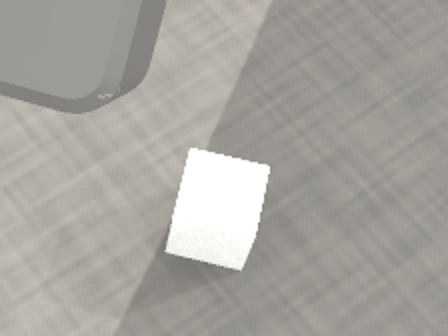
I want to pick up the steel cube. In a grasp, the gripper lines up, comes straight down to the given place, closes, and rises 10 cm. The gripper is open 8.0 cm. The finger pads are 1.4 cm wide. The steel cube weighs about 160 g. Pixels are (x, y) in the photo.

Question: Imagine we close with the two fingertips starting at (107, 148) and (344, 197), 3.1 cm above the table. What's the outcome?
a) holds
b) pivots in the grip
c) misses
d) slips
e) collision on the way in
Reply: c
